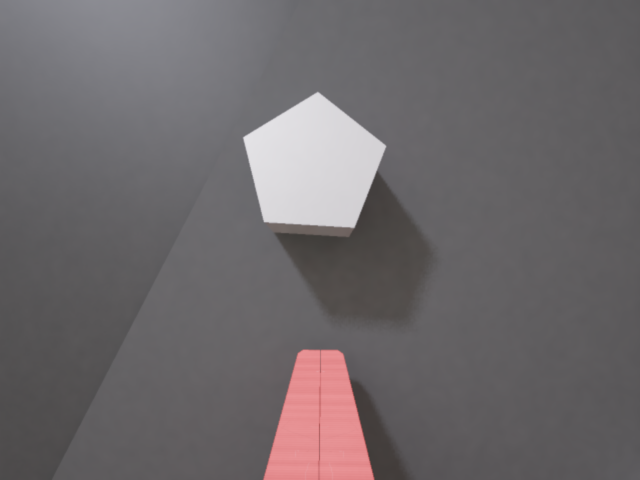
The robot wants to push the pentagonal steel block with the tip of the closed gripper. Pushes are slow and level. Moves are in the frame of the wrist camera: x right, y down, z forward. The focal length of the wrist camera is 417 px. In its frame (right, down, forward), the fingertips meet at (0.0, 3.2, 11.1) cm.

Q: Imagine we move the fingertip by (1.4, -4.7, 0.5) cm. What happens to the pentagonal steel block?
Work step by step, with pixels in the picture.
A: The push goes from (320, 359) to (369, 186).
In the picture, it goes mostly up.
The center of mass is at (313, 174). Projected to the push's height, it's at (314, 179).
The push's line passes right of the center of mass.
Pushing up, right of the center of mass, turns it counterclockwise.
Answer: It slides, and turns counterclockwise by about 35° (seen from above).
